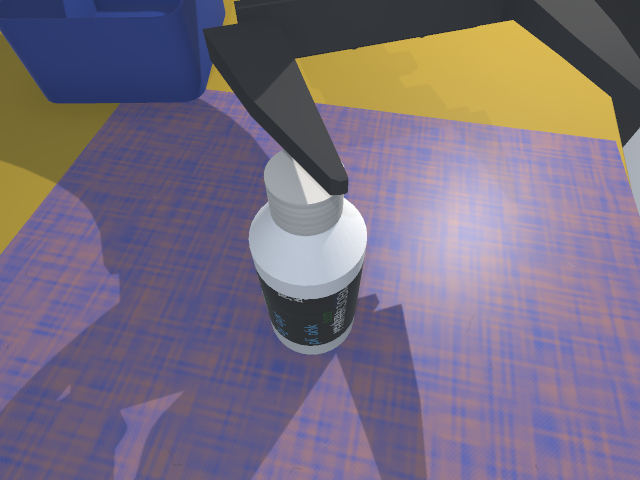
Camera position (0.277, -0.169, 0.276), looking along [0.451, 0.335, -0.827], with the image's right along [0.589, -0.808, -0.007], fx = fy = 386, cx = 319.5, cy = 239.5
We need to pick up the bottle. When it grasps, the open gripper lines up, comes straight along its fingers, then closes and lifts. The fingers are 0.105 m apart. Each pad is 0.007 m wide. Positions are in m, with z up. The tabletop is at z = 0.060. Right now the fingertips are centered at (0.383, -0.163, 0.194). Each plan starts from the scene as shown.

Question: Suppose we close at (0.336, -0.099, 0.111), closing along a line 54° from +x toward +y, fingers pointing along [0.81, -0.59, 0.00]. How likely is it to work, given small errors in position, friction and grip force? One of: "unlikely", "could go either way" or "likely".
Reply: unlikely

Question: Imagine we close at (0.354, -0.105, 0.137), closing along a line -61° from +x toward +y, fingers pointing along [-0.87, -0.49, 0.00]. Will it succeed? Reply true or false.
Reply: true
